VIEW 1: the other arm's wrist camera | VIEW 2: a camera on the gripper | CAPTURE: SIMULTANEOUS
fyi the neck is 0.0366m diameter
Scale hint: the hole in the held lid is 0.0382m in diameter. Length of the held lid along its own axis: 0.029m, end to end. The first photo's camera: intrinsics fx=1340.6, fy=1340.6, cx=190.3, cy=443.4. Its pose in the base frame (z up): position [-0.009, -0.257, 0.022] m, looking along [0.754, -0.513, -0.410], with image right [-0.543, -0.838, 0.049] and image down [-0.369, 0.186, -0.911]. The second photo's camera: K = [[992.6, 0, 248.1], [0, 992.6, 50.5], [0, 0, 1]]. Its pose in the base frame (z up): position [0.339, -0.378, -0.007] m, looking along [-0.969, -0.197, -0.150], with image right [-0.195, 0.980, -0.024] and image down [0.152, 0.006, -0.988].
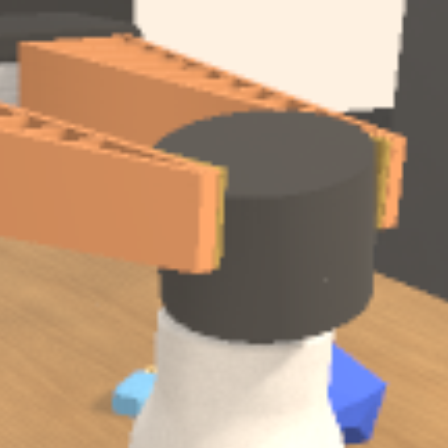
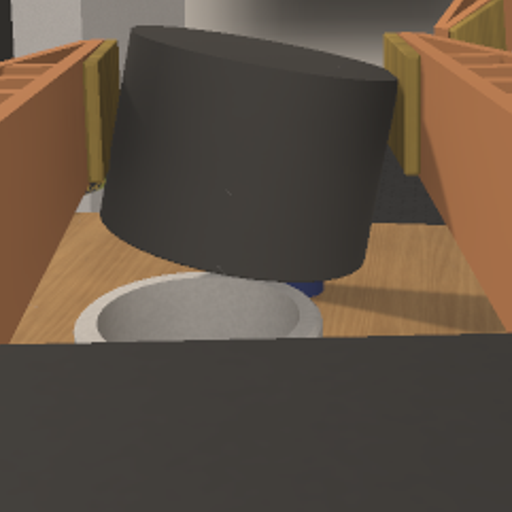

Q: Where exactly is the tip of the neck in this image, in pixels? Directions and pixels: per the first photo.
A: (245, 317)
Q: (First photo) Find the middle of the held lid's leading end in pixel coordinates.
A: (266, 291)
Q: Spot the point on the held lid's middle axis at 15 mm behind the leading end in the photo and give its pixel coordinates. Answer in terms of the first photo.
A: (264, 221)
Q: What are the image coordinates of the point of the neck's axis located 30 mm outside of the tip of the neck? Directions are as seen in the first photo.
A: (255, 172)
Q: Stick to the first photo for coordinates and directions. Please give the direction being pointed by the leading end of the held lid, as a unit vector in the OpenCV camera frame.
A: [0.06, 0.82, 0.56]
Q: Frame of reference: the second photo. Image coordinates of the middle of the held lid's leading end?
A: (232, 233)
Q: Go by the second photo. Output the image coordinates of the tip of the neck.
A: (198, 315)
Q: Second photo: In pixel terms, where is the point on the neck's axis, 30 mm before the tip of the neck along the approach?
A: (192, 116)
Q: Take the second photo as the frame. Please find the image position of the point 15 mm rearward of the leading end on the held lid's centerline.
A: (249, 140)
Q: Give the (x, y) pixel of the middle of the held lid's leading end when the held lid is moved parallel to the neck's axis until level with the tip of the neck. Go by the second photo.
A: (233, 289)
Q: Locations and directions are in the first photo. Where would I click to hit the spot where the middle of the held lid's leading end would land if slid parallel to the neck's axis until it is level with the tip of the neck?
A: (263, 334)
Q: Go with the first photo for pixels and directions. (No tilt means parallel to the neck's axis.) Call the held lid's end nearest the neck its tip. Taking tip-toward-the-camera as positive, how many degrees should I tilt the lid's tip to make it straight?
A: 11 degrees
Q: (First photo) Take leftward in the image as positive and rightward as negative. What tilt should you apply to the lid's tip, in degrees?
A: 6°
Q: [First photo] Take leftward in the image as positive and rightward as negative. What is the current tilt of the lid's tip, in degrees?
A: -6°
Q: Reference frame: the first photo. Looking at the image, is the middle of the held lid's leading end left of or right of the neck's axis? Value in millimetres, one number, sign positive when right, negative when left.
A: 3.8
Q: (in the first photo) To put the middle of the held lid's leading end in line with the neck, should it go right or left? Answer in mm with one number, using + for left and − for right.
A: 3.8
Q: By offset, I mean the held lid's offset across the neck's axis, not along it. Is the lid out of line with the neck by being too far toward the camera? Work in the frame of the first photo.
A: Yes
